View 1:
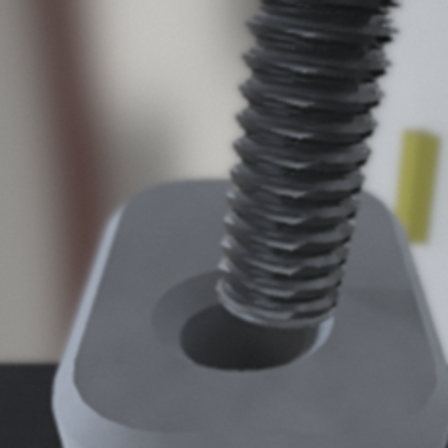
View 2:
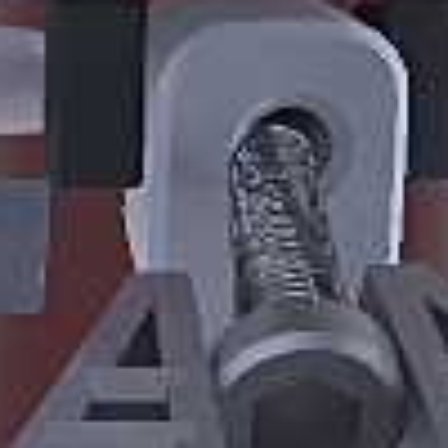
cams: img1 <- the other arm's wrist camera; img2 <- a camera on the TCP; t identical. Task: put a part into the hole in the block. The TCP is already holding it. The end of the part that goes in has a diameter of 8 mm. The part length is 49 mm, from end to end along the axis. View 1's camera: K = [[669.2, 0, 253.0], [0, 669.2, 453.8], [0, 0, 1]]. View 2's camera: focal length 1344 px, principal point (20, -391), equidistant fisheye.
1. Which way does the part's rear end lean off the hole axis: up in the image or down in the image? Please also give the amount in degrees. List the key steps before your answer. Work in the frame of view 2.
Leading end at (270, 162)
30 mm back along its center line: (288, 296)
If it were straight, that would be at (343, 259)
The difference has a component of 34.9 px down in the image
At about 12.81 px/mm, that's 34.9 / 12.81 = 2.7 mm
Its rear end leans asin(2.7 / 30) = 5° that way, so its leading end points up in the image
Answer: Down, 5°
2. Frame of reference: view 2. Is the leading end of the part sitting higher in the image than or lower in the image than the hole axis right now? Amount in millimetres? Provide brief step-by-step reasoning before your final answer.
Leading end at (270, 162), hole at (292, 153)
Gap along the axis ≈ 0.7 mm
Pushed straight in, it lands at (269, 160)
Its miss has a component of 5.5 px down in the image
Scale that way ≈ 10.19 px/mm
Offset = 5.5 / 10.19 = 0.5 mm
Answer: Lower, 0.5 mm
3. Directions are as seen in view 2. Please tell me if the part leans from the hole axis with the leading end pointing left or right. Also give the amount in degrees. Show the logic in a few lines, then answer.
Leading end at (270, 162)
30 mm back along its center line: (288, 296)
If it were straight, that would be at (343, 259)
The difference has a component of 52.4 px left
At about 13.75 px/mm, that's 52.4 / 13.75 = 3.8 mm
Its rear end leans asin(3.8 / 30) = 7° that way, so its leading end points right
Answer: Right, 7°
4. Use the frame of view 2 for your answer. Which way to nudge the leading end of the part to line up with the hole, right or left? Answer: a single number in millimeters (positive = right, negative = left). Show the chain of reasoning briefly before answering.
Leading end at (270, 162), hole at (292, 153)
Gap along the axis ≈ 0.7 mm
Pushed straight in, it lands at (269, 160)
Its miss has a component of 23.4 px left
Scale that way ≈ 10.56 px/mm
Offset = 23.4 / 10.56 = 2.2 mm
Answer: 2.2
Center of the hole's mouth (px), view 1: (242, 315)
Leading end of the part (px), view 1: (276, 300)
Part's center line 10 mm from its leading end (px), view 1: (303, 136)
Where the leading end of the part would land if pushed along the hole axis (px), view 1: (276, 310)
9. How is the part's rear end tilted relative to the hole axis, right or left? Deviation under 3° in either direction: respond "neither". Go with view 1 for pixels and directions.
Right
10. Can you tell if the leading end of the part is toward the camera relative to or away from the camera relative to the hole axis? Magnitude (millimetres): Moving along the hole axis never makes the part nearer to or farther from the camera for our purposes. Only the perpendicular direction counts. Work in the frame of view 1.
Away, 0.6 mm
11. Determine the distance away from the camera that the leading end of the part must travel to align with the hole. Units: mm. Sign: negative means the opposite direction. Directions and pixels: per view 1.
-0.6
